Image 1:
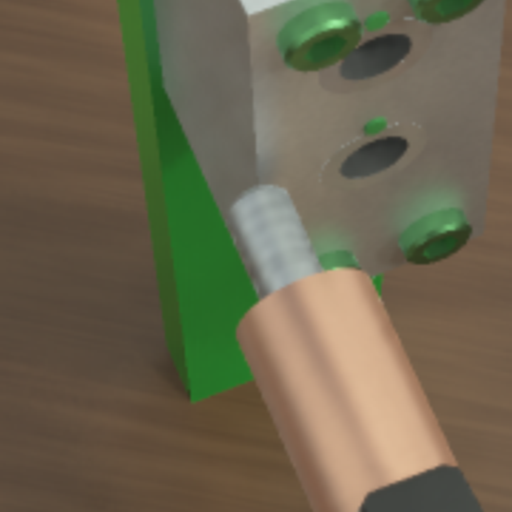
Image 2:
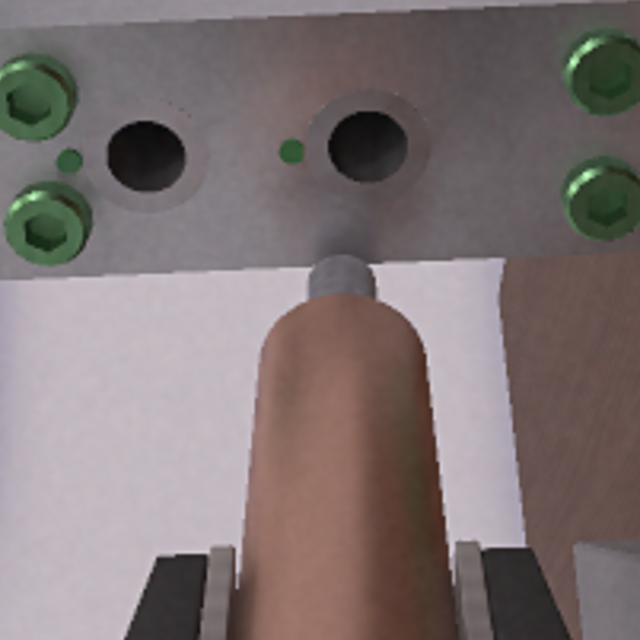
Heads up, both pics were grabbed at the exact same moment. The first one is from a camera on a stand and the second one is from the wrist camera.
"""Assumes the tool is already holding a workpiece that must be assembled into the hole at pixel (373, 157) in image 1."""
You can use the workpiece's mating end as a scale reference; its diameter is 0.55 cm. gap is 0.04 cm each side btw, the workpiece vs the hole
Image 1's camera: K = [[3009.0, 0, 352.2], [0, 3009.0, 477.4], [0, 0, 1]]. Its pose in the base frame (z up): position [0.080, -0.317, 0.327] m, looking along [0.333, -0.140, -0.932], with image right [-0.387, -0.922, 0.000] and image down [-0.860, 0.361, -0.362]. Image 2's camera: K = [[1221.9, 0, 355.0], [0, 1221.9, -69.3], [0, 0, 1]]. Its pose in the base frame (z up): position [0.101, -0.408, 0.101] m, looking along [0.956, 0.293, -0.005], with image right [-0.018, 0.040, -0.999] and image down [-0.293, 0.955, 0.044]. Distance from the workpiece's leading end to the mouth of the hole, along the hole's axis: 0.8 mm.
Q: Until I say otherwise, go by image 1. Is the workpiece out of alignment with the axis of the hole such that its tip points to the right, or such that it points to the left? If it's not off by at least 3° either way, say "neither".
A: neither
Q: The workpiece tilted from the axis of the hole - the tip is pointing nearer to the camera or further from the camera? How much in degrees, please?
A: 0°
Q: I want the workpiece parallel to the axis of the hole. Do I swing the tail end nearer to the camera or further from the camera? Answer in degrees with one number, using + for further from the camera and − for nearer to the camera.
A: 0
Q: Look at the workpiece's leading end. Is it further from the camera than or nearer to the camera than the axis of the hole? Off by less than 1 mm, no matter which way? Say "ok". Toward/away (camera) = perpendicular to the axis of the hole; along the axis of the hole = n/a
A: Nearer
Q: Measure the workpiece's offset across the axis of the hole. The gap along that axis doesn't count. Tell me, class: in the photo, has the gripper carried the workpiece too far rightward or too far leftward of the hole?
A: It has carried it too far leftward.
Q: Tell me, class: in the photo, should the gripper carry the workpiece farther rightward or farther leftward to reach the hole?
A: It should carry it farther rightward.
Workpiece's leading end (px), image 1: (253, 197)
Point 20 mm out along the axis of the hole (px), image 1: (468, 357)
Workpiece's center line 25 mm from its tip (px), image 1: (370, 455)
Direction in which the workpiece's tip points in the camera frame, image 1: [-0.39, -0.86, 0.33]
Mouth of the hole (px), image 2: (368, 146)
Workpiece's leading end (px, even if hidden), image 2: (341, 279)
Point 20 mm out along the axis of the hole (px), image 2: (376, 295)
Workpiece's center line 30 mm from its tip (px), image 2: (345, 579)
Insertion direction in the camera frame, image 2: [-0.02, -0.29, 0.96]
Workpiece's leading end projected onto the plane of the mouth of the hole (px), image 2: (341, 274)
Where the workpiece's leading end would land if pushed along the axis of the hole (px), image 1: (250, 189)
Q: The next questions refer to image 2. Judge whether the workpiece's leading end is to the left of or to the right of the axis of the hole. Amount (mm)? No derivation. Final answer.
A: Left, 2 mm
